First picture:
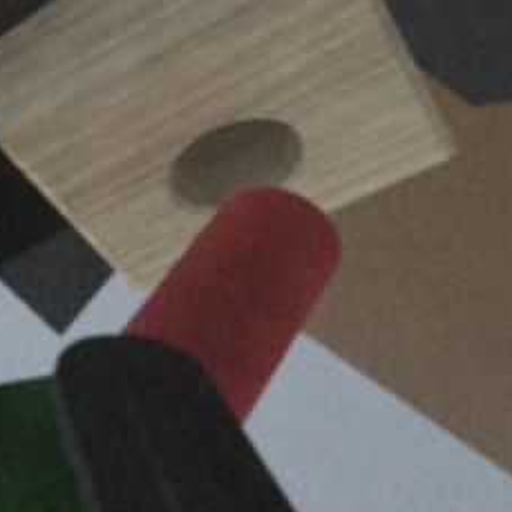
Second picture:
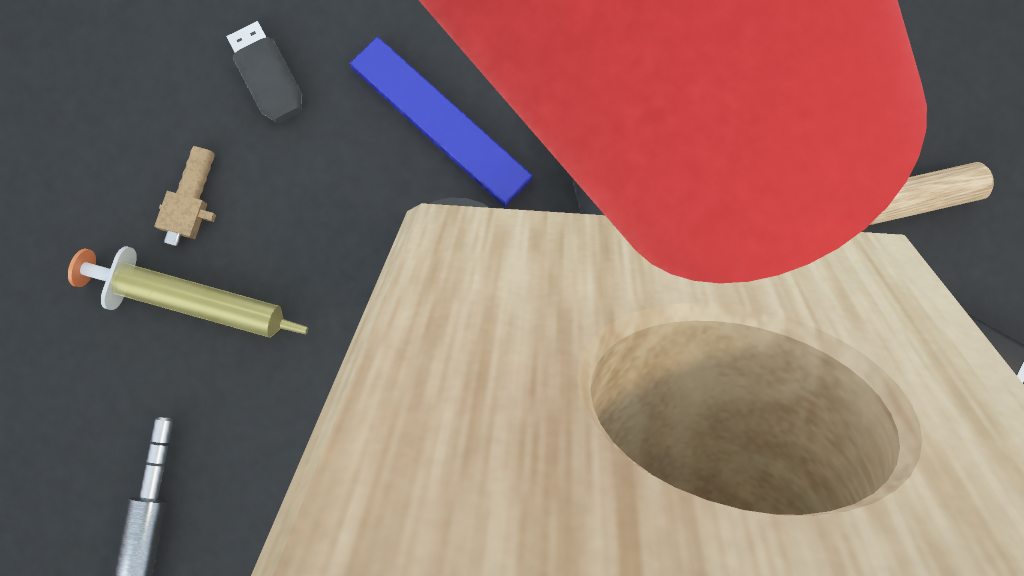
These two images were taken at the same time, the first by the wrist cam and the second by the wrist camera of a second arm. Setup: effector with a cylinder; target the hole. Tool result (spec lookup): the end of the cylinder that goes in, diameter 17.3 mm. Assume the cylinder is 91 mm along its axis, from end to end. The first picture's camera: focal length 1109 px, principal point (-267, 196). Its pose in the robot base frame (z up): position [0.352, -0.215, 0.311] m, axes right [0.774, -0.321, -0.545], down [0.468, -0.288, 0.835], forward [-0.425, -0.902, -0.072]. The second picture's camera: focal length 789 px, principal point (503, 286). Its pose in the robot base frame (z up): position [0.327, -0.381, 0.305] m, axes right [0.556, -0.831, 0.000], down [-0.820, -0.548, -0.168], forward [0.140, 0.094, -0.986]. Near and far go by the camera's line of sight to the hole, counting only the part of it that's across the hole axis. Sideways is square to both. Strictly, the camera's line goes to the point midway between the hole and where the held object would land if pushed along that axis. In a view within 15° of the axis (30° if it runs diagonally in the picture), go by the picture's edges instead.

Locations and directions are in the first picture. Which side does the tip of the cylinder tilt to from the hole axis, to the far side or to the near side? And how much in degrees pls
34° to the far side
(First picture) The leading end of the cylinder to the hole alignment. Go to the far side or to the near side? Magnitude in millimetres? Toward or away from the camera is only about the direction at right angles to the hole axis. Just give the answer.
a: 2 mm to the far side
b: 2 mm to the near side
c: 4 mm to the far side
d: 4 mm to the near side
a
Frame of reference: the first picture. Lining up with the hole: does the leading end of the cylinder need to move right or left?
Left
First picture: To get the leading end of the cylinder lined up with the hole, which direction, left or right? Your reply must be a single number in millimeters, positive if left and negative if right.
+1
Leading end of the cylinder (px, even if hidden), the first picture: (277, 236)
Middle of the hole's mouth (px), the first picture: (238, 169)
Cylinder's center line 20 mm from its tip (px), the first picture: (229, 306)
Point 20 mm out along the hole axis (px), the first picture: (285, 270)
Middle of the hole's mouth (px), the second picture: (742, 390)
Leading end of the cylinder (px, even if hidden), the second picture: (762, 163)
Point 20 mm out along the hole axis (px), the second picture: (814, 89)
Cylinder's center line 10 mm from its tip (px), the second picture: (695, 43)
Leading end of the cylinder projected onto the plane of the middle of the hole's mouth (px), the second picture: (716, 378)
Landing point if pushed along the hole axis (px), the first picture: (241, 160)
